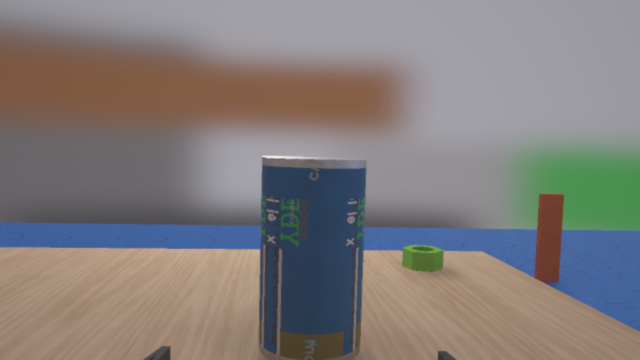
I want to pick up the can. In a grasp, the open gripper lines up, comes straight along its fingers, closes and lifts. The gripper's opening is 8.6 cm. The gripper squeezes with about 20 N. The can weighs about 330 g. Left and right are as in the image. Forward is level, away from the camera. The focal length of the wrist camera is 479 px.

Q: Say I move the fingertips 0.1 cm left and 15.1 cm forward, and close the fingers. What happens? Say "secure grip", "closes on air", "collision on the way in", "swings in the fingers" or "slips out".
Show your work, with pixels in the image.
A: Open fingertips: [243, 252] and [378, 255]
Their height above the table: 6.1 cm
Way in: clear.
The fingers overlap it by 2.9 cm from their tips.
Width at the pads: 6.4 cm
Once gripped, the pads press on it about 5° from head-on.
Weight: about 330 g
Center of mass: [311, 252]
The pads can hold that.
Answer: secure grip

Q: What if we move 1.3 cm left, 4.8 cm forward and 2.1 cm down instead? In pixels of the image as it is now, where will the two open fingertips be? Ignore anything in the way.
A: [175, 353] and [378, 357]

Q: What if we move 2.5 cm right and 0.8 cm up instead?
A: [248, 331] and [515, 336]
